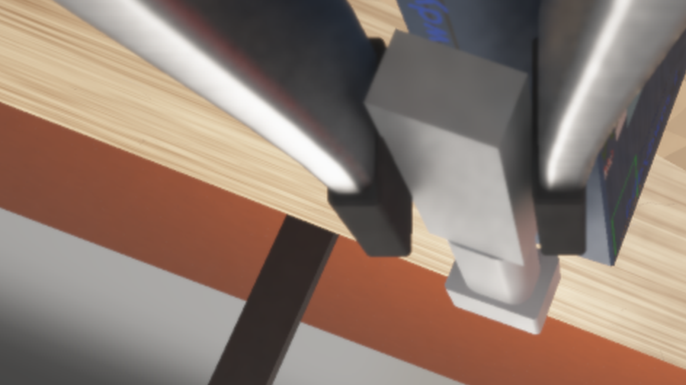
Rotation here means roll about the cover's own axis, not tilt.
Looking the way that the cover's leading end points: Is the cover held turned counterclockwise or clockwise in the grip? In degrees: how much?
20° clockwise
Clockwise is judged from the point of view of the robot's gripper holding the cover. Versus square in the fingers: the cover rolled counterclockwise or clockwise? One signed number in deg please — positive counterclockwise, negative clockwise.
-20
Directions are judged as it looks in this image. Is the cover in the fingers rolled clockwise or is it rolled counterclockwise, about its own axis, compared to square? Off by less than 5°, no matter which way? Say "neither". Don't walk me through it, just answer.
clockwise
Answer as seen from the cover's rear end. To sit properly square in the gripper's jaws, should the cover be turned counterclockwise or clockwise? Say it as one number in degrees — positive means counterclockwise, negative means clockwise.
20
